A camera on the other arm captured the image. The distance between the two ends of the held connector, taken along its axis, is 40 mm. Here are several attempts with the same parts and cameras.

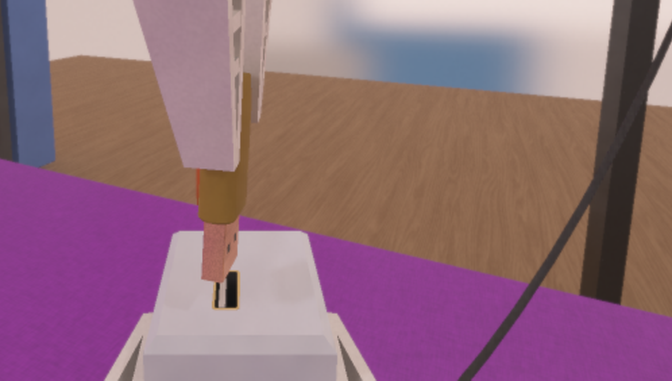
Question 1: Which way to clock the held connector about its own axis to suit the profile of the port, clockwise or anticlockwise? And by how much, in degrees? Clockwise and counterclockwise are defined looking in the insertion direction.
13.6° anticlockwise

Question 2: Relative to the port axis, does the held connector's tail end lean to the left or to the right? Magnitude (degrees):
3.3° right

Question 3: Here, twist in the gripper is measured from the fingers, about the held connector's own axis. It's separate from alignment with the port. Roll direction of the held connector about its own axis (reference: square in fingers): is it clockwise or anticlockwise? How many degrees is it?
0.3° clockwise

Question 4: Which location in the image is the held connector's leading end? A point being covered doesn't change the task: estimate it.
[220, 267]

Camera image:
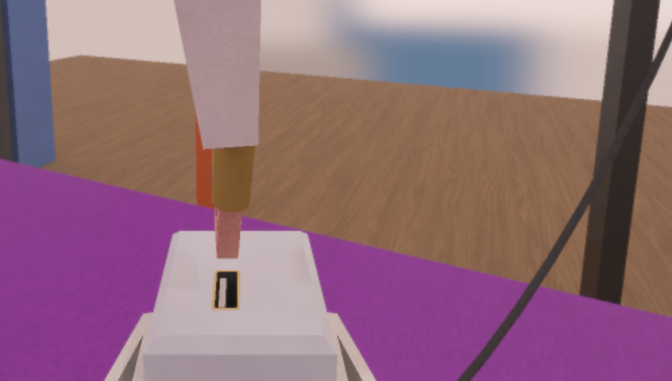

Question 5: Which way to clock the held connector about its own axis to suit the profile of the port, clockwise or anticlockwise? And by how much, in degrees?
5.5° clockwise

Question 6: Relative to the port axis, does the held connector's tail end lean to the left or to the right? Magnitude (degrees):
4.0° right

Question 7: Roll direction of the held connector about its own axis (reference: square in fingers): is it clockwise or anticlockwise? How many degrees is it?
6.3° anticlockwise

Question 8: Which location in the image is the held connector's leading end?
[225, 240]

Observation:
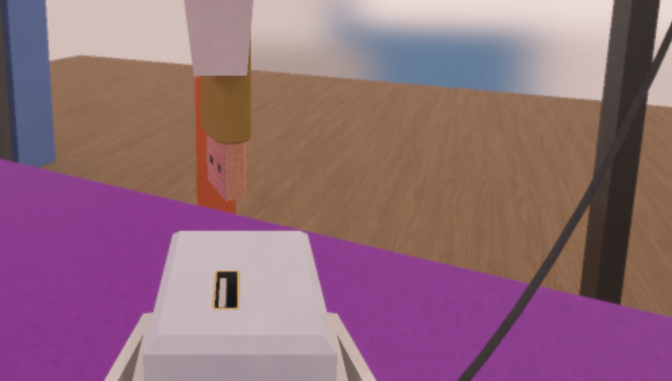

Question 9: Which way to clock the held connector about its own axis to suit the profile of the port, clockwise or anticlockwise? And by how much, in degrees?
20.8° clockwise

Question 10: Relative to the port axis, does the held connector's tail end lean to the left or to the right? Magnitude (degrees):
0.2° left

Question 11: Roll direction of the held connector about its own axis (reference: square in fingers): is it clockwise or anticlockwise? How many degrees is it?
20.8° anticlockwise

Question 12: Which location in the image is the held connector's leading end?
[225, 187]

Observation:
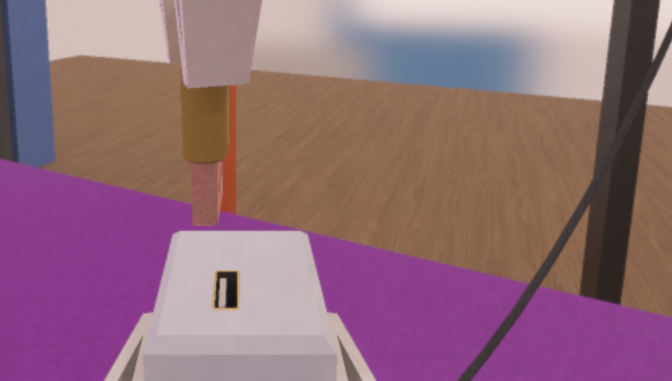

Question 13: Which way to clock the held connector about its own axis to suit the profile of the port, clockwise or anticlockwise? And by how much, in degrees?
2.1° anticlockwise

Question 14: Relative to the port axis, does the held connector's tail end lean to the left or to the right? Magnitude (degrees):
0.0°

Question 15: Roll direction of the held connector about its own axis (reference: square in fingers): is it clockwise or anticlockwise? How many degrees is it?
18.1° clockwise

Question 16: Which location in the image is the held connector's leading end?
[208, 209]
